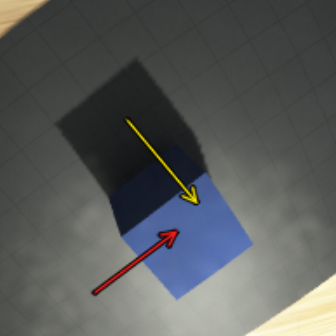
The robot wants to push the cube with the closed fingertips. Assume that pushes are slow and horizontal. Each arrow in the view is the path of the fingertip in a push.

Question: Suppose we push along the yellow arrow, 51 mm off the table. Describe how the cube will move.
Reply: It slides, and turns clockwise by about 25° (seen from above).
